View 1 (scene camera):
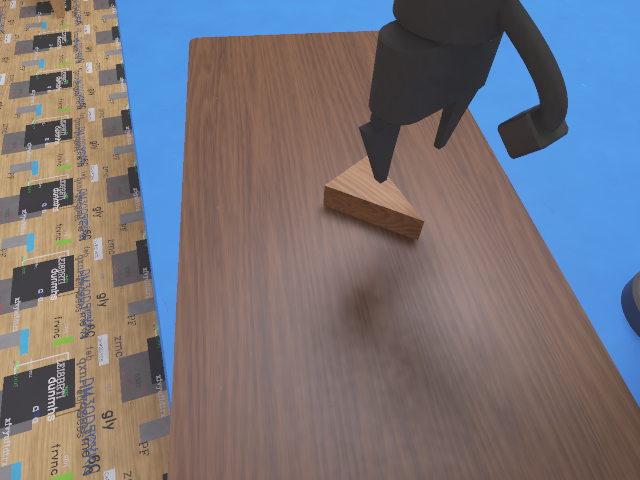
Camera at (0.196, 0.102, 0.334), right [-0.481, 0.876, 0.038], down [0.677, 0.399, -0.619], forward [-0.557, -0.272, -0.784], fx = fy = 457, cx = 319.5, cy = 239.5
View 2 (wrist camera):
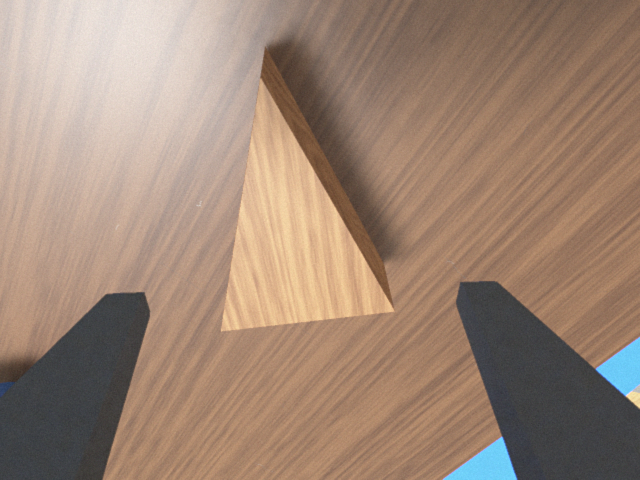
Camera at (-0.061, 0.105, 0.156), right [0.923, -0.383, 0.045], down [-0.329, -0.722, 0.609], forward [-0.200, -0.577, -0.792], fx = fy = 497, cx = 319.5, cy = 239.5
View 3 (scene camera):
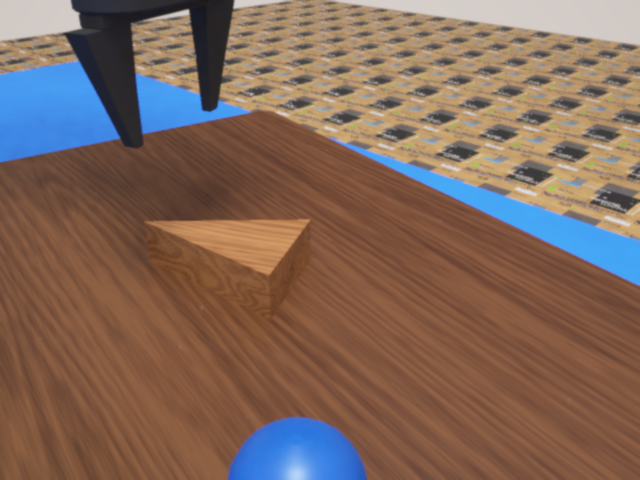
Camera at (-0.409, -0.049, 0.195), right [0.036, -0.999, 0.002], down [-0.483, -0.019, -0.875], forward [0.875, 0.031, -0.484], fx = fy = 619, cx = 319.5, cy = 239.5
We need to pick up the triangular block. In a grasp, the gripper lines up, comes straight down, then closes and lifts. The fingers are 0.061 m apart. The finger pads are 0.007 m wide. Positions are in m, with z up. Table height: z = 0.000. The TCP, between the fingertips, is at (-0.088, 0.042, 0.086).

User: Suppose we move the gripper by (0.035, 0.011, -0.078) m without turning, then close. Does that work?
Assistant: No

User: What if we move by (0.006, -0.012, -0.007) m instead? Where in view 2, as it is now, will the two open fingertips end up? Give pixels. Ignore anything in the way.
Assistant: (211, 306) and (489, 297)

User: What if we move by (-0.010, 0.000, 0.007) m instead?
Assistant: (91, 346) and (415, 334)
